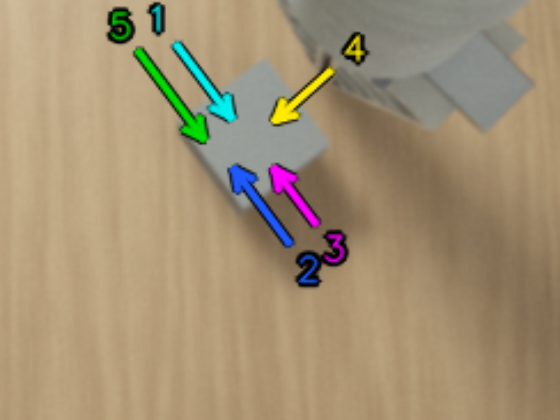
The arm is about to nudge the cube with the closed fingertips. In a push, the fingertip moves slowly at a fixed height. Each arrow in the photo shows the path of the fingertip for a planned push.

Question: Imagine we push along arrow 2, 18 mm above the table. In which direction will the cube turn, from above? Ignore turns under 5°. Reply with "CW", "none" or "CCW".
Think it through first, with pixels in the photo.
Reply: The push goes from (289, 242) to (234, 169).
In the photo, it goes mostly up.
The center of mass is at (251, 139).
The push's line passes left of the center of mass.
Pushing up, left of the center of mass, turns it clockwise.
Answer: CW
